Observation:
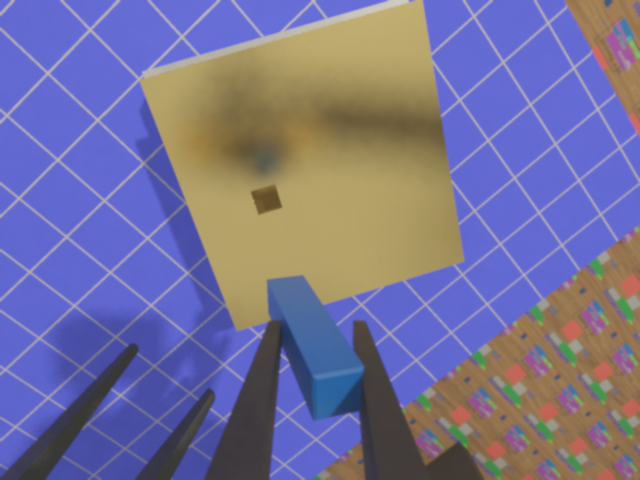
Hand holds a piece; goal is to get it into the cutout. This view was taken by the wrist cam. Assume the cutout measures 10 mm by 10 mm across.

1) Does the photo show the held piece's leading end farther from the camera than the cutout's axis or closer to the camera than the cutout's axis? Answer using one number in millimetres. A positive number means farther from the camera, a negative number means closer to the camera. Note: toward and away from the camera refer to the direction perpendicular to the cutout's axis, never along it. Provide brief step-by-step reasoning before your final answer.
Leading end at (285, 293), cutout at (266, 199)
Gap along the axis ≈ 67.6 mm
Pushed straight in, it lands at (271, 214)
Its miss has a component of 14.9 px farther from the camera
Scale that way ≈ 2.45 px/mm
Offset = 14.9 / 2.45 = 6.1 mm
Final answer: 6.1
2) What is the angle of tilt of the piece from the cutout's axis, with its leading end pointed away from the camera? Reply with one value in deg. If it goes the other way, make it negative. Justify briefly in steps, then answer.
If it were straight, the piece would be seen about 28° from end-on
It's seen about 28° from end-on
Its back end leans 28 - 28 = 0°
Final answer: 0
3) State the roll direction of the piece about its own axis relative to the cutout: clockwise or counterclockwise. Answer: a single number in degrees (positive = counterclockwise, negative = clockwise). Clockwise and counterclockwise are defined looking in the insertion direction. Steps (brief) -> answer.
Across its leading end, its midline runs from (269, 295) to (300, 291)
Matched to the cutout, that would run from (269, 298) to (300, 287)
So it's rolled about 15° clockwise
Final answer: -15
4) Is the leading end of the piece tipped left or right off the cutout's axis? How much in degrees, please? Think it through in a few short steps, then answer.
Leading end at (285, 293)
30 mm back along its center line: (316, 352)
If it were straight, that would be at (296, 359)
The difference has a component of 20.7 px right
At about 4.78 px/mm, that's 20.7 / 4.78 = 4.3 mm
Its back end leans asin(4.3 / 30) = 8° that way, so its leading end points left
Final answer: left, 8 deg
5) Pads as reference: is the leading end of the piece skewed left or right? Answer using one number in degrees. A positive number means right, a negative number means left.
-16
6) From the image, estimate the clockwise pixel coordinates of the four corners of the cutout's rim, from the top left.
(250, 191), (275, 184), (282, 207), (258, 215)
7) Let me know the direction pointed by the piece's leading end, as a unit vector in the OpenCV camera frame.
[-0.28, -0.31, 0.91]
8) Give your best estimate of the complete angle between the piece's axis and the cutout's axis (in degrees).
8 deg
